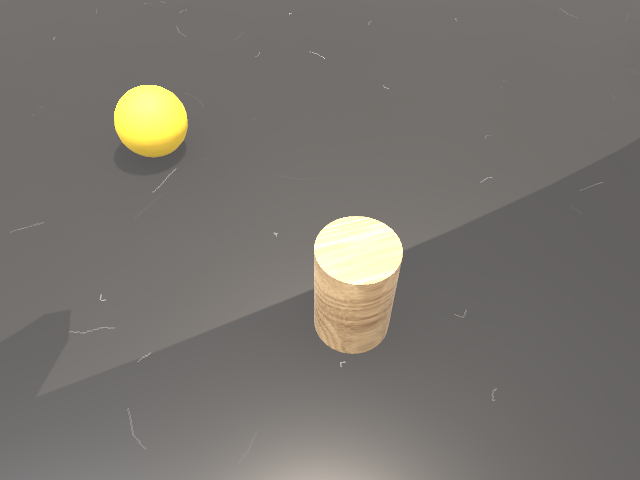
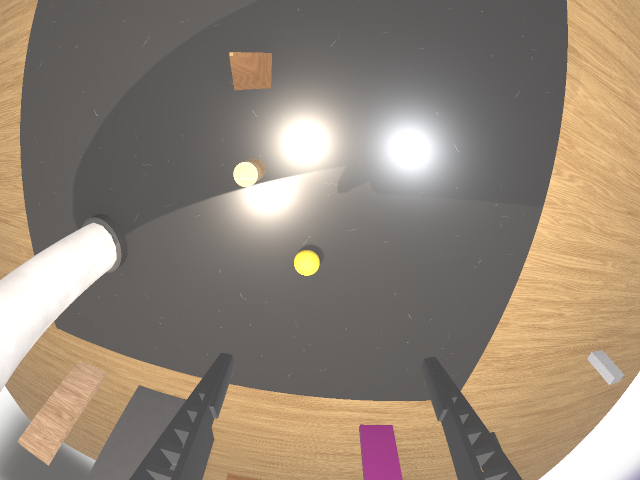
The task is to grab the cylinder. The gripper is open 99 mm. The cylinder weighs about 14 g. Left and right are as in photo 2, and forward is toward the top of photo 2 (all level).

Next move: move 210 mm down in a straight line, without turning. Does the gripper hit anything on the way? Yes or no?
No
